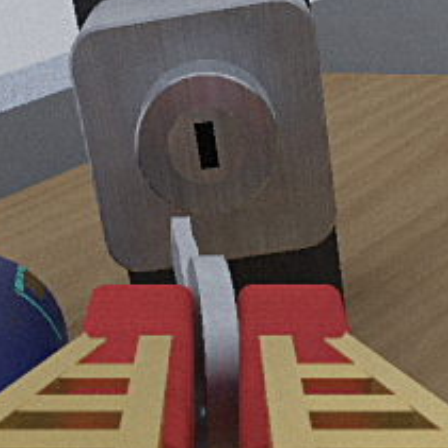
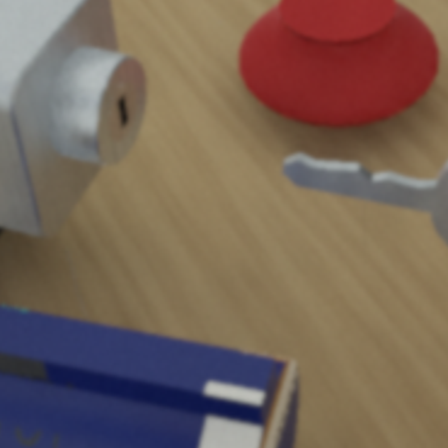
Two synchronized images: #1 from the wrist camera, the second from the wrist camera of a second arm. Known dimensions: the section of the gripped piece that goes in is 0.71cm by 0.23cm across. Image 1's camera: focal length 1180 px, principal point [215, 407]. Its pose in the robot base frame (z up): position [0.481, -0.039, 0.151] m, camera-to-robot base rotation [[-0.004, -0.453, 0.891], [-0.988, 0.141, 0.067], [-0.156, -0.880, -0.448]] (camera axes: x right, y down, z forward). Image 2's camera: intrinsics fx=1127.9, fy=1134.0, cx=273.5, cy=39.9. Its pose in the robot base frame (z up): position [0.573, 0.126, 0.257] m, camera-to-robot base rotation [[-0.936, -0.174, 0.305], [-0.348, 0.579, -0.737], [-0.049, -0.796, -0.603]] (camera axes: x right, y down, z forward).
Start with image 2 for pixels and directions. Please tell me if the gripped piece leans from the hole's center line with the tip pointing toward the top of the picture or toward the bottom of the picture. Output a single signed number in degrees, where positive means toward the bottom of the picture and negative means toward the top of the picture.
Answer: +1
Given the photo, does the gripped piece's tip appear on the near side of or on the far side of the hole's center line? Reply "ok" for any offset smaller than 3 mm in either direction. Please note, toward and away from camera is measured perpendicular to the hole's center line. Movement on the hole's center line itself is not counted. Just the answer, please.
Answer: ok
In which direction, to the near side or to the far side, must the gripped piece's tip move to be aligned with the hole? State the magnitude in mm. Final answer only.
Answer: far side, 2 mm
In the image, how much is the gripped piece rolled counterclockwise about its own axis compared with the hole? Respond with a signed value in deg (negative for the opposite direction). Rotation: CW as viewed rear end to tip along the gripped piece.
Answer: -9
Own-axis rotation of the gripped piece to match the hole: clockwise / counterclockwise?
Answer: counterclockwise
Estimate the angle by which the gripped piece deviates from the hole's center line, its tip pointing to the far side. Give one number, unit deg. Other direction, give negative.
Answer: -7
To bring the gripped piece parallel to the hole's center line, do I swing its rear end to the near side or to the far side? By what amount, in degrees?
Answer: near side, 7 degrees
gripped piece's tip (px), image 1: [179, 230]
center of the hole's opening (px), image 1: [206, 145]
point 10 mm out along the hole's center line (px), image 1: [206, 161]
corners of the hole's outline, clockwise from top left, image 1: [193, 123], [212, 120], [219, 167], [201, 169]
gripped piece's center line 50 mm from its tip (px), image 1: [219, 410]
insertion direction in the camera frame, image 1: [0.00, -0.45, 0.89]
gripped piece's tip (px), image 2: [284, 165]
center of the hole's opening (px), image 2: [123, 111]
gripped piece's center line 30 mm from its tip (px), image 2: [432, 195]
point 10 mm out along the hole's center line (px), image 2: [165, 120]
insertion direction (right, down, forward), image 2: [-0.94, -0.17, 0.31]
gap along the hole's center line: 38 mm
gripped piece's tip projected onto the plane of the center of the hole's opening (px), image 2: [115, 128]
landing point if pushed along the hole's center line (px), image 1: [184, 157]
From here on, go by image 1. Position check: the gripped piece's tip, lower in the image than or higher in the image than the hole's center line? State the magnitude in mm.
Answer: lower, 2 mm
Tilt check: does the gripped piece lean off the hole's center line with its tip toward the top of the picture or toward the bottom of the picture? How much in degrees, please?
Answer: up, 3 degrees
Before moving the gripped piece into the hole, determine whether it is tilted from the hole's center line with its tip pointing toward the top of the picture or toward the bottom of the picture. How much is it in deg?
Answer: up, 3 degrees
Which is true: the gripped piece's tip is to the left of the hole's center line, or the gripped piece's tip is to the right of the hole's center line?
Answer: left
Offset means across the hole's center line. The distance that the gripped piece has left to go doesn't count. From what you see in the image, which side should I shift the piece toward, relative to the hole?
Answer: The right
